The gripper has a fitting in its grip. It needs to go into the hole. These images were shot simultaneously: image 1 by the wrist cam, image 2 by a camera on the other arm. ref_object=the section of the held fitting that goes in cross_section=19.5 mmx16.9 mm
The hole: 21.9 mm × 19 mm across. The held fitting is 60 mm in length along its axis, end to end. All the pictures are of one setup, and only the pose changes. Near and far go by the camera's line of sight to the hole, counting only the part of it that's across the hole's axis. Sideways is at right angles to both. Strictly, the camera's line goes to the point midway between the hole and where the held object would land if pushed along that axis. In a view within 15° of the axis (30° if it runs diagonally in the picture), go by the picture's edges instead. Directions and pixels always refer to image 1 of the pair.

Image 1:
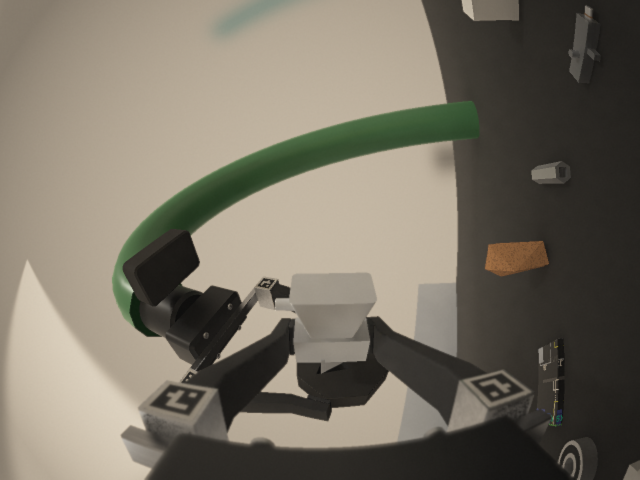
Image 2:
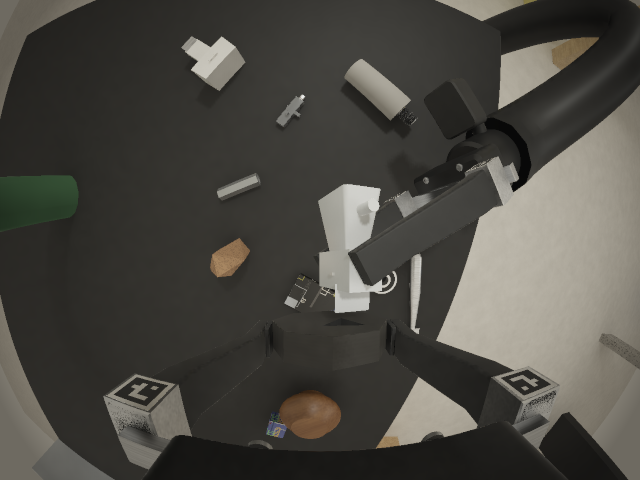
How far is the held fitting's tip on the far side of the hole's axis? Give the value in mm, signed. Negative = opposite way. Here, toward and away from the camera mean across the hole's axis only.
-2.2
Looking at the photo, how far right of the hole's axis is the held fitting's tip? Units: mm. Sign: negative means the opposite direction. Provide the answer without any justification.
-0.8
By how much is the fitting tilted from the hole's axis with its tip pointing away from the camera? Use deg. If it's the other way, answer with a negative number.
0
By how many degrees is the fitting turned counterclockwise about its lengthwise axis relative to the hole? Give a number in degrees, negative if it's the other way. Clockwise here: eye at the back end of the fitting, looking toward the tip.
+20
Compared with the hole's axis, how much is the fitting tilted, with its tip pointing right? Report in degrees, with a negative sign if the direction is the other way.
0
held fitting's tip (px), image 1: x=330, y=360
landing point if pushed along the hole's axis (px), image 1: x=330, y=366

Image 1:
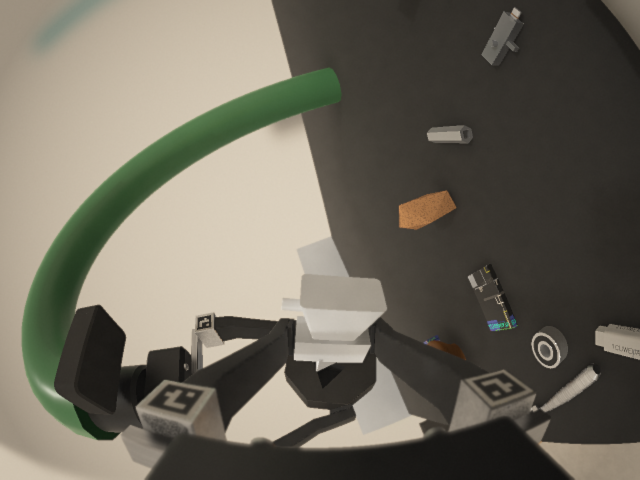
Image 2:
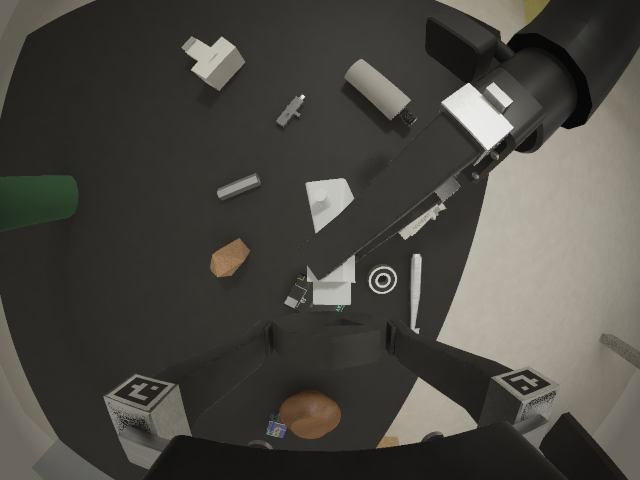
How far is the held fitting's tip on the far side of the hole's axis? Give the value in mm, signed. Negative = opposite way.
+4.4
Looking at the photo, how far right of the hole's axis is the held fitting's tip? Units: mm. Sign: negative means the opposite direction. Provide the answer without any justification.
-1.8
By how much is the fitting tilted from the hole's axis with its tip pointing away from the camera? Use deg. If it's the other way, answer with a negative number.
-2
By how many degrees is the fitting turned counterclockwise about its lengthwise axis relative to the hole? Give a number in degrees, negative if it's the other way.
-16
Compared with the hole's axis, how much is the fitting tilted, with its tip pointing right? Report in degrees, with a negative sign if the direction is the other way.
-5
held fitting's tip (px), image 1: x=325, y=358
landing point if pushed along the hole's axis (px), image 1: x=325, y=365

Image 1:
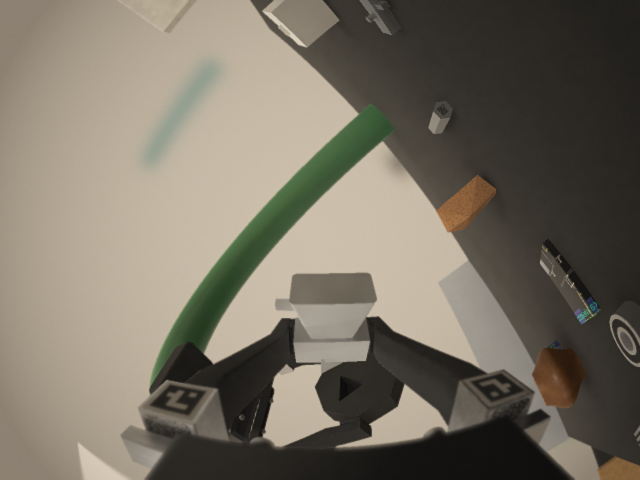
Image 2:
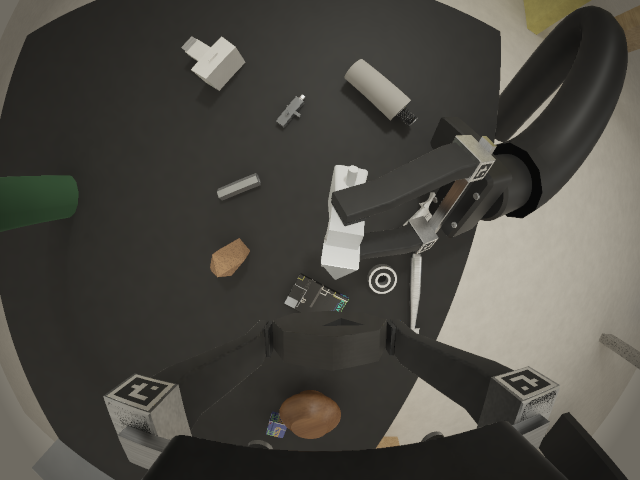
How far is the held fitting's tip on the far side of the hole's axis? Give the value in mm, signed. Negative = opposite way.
+2.3
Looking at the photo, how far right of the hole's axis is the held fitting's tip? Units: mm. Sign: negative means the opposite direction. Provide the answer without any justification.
+1.5
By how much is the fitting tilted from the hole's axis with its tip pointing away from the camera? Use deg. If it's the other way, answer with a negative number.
+22
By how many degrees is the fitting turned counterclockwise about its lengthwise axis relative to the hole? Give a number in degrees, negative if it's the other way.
+4
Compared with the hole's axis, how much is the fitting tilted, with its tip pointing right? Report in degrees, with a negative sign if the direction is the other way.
-20
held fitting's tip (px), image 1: x=330, y=360
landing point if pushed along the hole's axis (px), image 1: x=348, y=383

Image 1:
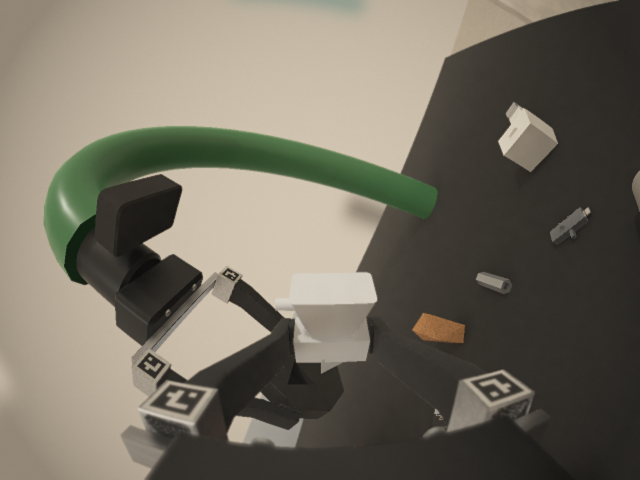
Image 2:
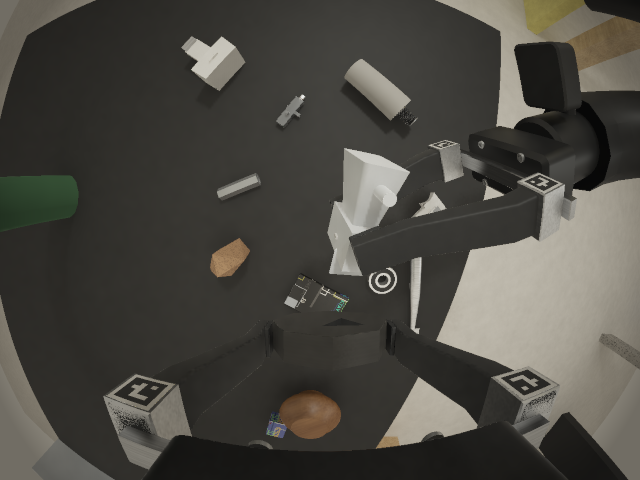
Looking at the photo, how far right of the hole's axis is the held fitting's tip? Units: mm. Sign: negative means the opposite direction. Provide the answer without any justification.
+5.7
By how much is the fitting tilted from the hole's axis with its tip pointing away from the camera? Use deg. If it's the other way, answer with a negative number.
+26
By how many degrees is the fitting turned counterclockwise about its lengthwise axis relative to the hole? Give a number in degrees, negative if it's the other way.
+11
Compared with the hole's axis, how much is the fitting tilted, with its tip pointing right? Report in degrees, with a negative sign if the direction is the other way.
+23
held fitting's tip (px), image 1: x=330, y=360
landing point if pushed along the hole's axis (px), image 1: x=306, y=381

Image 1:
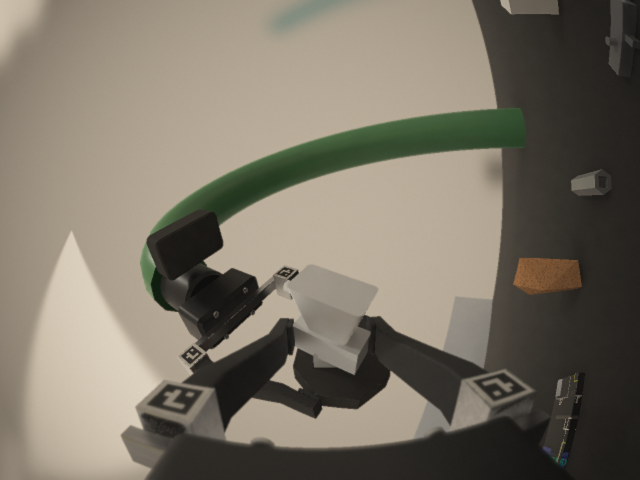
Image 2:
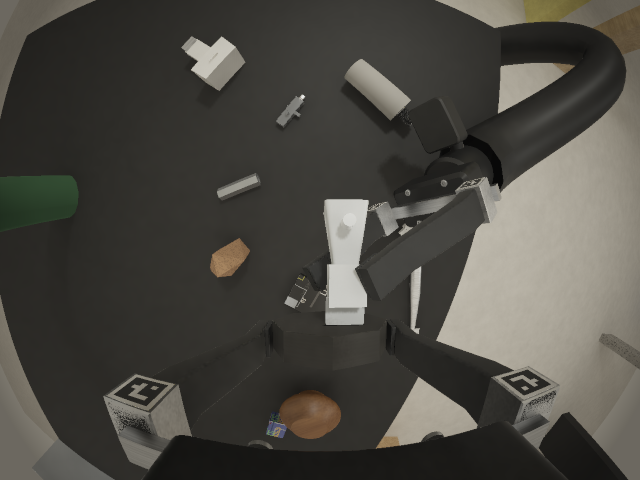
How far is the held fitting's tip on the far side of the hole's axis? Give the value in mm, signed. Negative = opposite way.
-0.4
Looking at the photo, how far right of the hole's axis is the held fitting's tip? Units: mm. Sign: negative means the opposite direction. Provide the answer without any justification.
-0.3
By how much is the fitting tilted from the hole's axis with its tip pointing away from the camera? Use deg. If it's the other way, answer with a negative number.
0
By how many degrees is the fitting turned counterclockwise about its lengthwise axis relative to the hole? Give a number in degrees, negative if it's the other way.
0
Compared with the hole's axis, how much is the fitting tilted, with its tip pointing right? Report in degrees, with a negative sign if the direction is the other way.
0
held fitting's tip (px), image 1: x=330, y=360
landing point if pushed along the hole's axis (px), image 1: x=330, y=360
